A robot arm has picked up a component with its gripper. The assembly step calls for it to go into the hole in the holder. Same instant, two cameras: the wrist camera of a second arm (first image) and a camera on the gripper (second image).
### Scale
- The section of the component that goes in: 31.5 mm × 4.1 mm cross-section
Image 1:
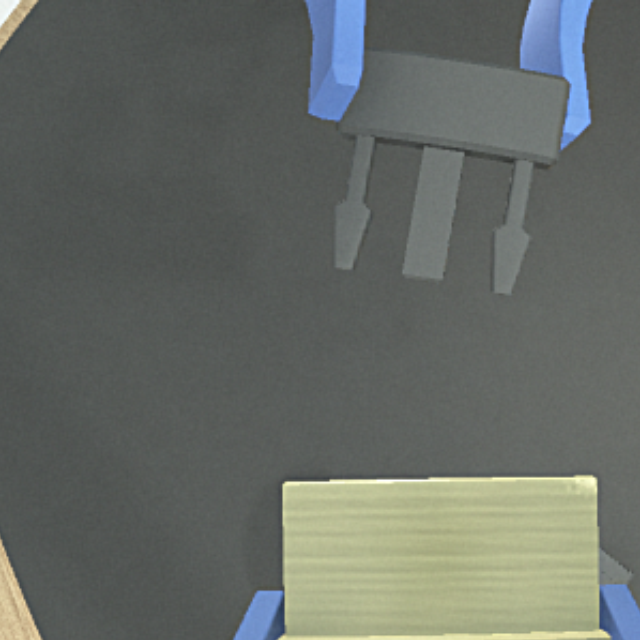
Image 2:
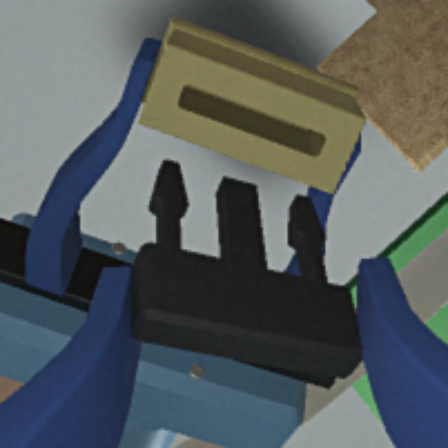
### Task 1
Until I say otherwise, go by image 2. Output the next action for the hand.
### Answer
Tilt the component's rear end 3 degrees left and 20 degrees towards the camera, pivoting on its leading end. Shift the component 4 mm right and 3 mm towards the camera. Then push it straight in.
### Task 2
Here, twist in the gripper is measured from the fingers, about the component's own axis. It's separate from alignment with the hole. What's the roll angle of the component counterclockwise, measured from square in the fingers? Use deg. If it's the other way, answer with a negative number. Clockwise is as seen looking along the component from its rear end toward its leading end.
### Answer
-24
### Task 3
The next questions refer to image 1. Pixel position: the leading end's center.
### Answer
[422, 280]
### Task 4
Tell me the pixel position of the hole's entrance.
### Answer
[439, 483]
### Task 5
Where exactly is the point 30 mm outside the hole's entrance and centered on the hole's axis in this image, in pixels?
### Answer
[436, 301]
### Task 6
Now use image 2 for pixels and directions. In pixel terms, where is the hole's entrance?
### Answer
[252, 121]
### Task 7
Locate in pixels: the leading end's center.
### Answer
[235, 187]
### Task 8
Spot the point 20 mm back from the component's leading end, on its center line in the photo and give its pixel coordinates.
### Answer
[244, 268]
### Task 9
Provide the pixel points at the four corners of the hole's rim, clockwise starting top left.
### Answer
[184, 82], [328, 136], [318, 158], [175, 106]
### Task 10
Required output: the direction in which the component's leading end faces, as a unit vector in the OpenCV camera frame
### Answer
[-0.10, -0.67, 0.74]
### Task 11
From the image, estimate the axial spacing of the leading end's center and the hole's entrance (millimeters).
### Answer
32
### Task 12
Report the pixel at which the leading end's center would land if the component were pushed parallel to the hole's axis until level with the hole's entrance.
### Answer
[235, 136]
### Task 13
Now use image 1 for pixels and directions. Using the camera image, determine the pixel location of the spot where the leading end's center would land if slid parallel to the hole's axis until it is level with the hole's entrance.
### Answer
[425, 481]
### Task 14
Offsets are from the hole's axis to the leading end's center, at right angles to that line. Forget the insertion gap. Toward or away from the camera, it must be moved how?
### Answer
Away from the camera
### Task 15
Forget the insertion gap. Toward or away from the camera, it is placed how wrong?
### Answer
Too much toward the camera
